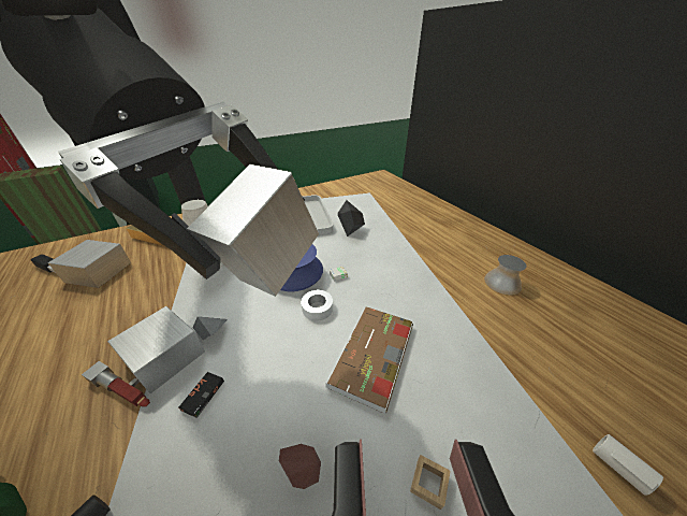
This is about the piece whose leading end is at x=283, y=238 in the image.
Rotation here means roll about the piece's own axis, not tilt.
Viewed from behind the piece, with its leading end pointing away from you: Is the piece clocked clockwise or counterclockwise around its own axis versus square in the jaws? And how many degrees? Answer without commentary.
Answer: clockwise, 15°
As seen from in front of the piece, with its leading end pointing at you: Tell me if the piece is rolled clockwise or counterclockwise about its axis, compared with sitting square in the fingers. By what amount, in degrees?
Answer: counterclockwise, 15°
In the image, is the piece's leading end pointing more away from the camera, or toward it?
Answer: toward
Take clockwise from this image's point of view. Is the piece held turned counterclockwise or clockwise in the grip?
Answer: counterclockwise
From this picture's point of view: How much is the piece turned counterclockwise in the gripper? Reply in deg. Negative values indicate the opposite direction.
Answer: 15
